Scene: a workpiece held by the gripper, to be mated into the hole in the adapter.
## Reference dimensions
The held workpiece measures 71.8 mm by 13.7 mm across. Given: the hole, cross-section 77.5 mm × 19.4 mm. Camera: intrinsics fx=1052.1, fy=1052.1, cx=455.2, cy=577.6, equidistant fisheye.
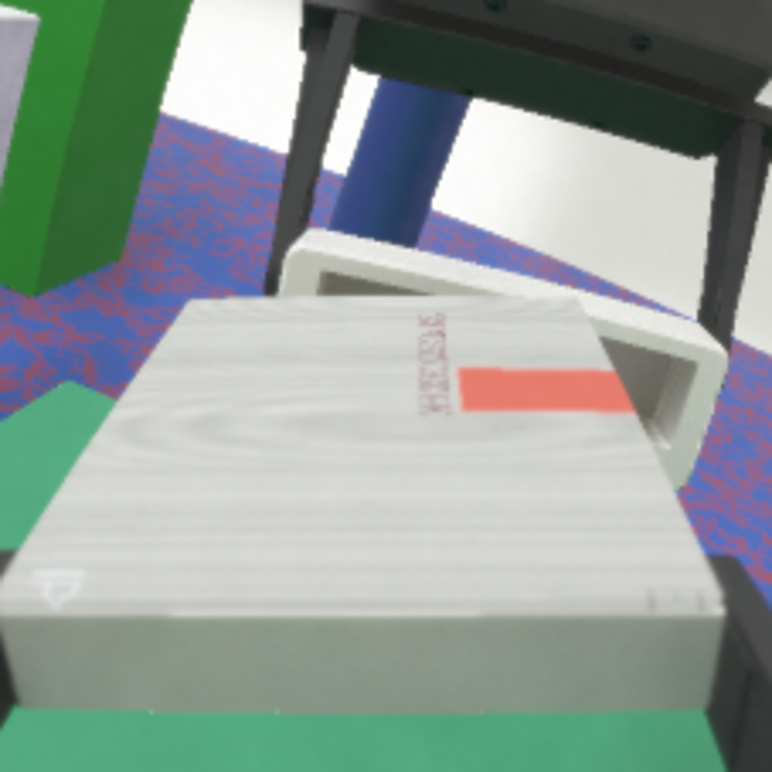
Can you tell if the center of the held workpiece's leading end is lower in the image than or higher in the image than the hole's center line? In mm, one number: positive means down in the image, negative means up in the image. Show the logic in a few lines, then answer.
Leading end at (383, 328), hole at (502, 360)
Gap along the axis ≈ 10.5 mm
Pushed straight in, it lands at (386, 316)
Its miss has a component of 44.0 px up in the image
Scale that way ≈ 4.89 px/mm
Offset = 44.0 / 4.89 = 9.0 mm
Answer: -9.0
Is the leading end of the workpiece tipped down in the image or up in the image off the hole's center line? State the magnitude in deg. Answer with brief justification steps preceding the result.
Leading end at (383, 328)
50 mm back along its center line: (372, 433)
If it were straight, that would be at (363, 410)
The difference has a component of 22.8 px down in the image
At about 6.64 px/mm, that's 22.8 / 6.64 = 3.4 mm
Its rear end leans asin(3.4 / 50) = 4° that way, so its leading end points up in the image
Answer: up, 4 deg
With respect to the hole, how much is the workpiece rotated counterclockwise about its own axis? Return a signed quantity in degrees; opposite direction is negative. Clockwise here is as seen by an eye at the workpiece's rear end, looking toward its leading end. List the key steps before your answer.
Across its leading end, its midline runs from (196, 332) to (572, 330)
Matched to the hole, that would run from (198, 292) to (565, 369)
So it's rolled about 13° counterclockwise
Answer: 13
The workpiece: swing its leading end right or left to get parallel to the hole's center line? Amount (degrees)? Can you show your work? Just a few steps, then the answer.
Leading end at (383, 328)
50 mm back along its center line: (372, 433)
If it were straight, that would be at (363, 410)
The difference has a component of 8.4 px right
At about 7.0 px/mm, that's 8.4 / 7.0 = 1.2 mm
Its rear end leans asin(1.2 / 50) = 1° that way, so its leading end points left
Answer: right, 1 deg
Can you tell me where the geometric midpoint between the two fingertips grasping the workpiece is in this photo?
(362, 582)
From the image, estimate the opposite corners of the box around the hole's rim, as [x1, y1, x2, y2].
[301, 269, 699, 449]
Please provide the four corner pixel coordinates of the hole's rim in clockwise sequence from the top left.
(321, 269), (699, 362), (670, 449), (301, 362)
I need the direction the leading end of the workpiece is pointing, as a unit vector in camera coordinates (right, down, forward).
[-0.03, -0.51, 0.86]
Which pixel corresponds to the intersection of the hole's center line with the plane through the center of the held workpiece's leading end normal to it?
(505, 374)
